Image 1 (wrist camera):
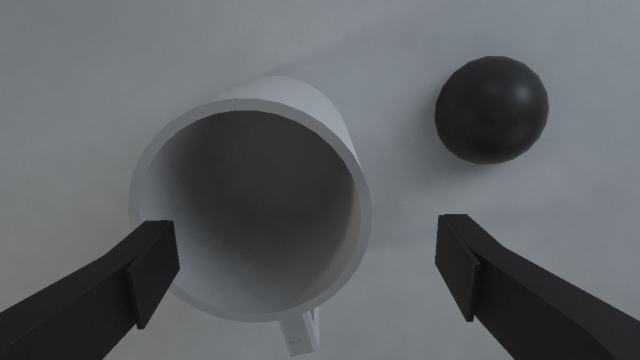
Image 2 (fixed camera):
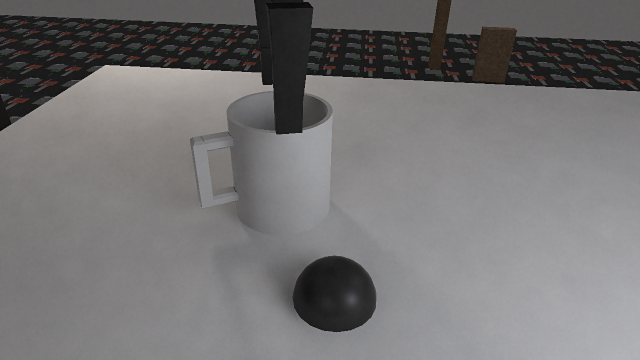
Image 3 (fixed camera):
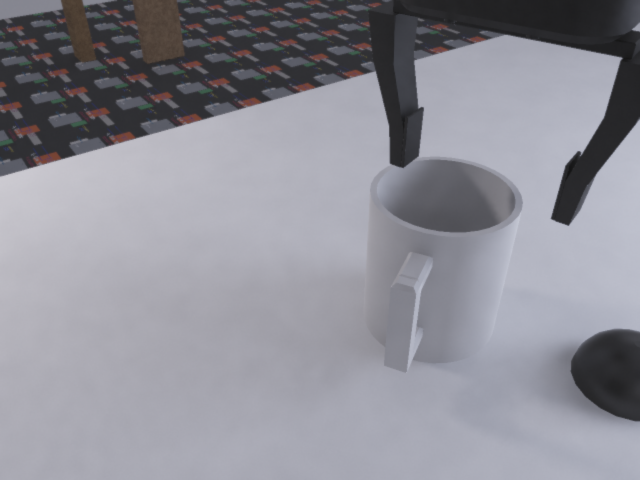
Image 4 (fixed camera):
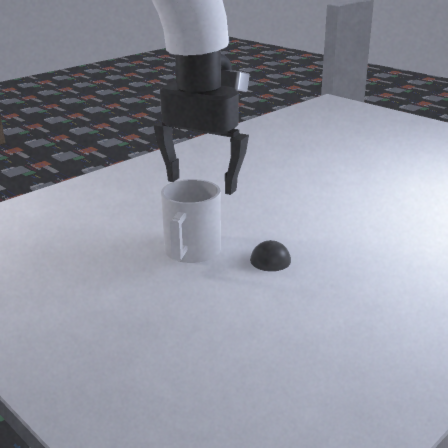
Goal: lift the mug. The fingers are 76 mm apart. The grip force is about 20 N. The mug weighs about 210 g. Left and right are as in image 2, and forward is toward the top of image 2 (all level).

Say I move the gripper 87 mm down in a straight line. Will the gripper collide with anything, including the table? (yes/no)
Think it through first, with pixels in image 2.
Path of the gripper's tip: (279, 104) to (283, 207)
Height above the table: 98 mm to 11 mm
After 41 mm, a finger hits the mug at (261, 93).
Answer: yes
